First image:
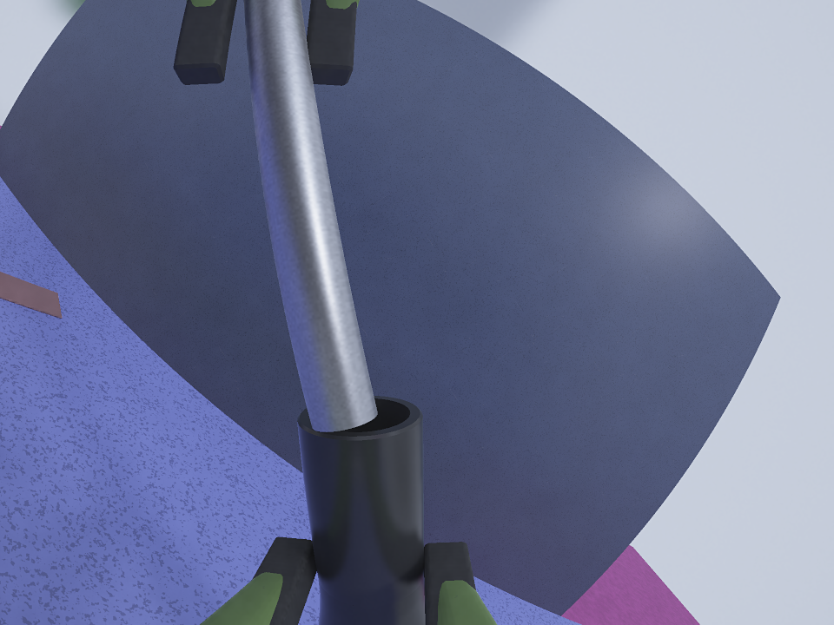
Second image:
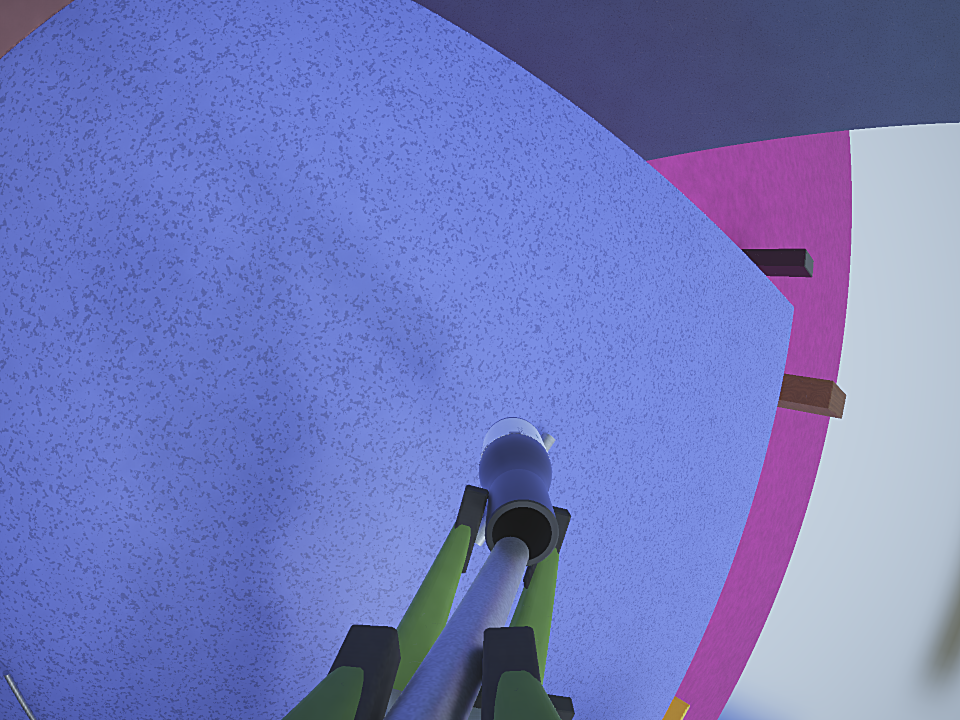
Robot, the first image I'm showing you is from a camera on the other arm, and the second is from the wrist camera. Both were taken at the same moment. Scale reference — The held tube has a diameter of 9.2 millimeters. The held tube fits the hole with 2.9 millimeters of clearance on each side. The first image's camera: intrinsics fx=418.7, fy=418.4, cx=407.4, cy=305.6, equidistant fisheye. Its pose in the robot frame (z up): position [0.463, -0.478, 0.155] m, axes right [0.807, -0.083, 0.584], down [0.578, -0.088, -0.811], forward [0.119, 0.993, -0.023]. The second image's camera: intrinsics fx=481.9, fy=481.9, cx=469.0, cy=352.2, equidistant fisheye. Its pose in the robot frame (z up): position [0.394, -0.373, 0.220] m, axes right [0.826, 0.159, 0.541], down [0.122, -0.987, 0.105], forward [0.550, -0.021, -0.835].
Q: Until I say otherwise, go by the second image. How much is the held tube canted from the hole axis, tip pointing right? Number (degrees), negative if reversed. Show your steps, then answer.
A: Tip at (510, 553)
50 mm back along its center line: (463, 652)
If it were straight, that would be at (514, 676)
The difference has a component of 49.6 px left
At about 6.34 px/mm, that's 49.6 / 6.34 = 7.8 mm
Its rear end leans asin(7.8 / 50) = 9° that way, so its tip points right
=> 9
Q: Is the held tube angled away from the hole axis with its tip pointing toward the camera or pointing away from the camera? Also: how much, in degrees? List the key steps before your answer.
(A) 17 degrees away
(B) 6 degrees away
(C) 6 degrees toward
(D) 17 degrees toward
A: Tip at (510, 553)
50 mm back along its center line: (463, 652)
If it were straight, that would be at (514, 676)
The difference has a component of 23.4 px toward the camera
At about 4.71 px/mm, that's 23.4 / 4.71 = 5.0 mm
Its rear end leans asin(5.0 / 50) = 6° that way, so its tip points away from the camera
=> B
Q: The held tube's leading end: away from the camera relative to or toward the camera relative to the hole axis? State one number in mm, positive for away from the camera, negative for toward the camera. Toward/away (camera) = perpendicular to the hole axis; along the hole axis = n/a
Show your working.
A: The second image: tip at (510, 553), hole at (522, 534)
The first image: tip at (344, 419), hole at (359, 413)
Let g be the gap along the axis, d the offset away from the second image's camera, and s the offset to the right in the second image
s ≈ -3.1 mm
In the second image it looks 4.6 mm out along the axis: 0.38 g + 0.92 d + 0.03 s = 4.6
In the first image it looks -0.8 mm out along the axis: 0.94 g - 0.33 d + 0.07 s = -0.8
Solving: g = 1.0 mm, d = 4.7 mm
=> 4.7
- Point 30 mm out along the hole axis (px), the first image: (353, 209)
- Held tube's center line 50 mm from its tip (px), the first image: (280, 78)
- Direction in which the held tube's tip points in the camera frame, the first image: [0.20, 0.98, 0.04]
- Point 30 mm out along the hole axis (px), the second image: (527, 590)
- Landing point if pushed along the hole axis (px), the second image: (510, 552)
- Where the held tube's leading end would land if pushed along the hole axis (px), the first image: (345, 426)
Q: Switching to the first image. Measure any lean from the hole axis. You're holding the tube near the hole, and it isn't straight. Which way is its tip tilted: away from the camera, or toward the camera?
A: toward
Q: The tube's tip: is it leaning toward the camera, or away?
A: toward
